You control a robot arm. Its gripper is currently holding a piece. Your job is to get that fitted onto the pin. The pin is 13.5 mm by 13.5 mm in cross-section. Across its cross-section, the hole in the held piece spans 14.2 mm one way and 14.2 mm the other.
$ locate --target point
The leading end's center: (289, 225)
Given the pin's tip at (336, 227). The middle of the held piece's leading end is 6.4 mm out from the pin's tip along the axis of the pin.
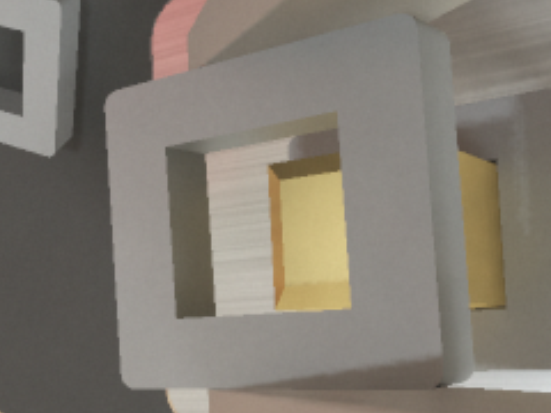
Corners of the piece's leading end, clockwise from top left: (144, 102), (449, 25), (477, 383), (162, 383)

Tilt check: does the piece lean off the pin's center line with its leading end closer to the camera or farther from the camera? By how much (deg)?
1° closer
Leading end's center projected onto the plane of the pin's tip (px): (323, 230)
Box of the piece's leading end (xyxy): [144, 25, 477, 383]
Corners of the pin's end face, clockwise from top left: (279, 180), (391, 163), (398, 278), (285, 286)

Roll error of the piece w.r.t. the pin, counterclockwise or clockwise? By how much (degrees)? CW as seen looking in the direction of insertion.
0°

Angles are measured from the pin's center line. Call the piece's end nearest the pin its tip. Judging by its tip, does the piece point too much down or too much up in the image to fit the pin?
up

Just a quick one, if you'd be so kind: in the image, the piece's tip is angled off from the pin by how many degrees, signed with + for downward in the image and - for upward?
-2°
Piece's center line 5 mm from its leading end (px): (259, 222)

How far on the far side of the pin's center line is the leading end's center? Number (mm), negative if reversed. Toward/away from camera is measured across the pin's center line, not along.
+1.0
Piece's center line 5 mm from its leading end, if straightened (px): (260, 220)

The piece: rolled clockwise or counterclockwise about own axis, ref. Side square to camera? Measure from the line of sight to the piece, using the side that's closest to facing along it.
Counterclockwise
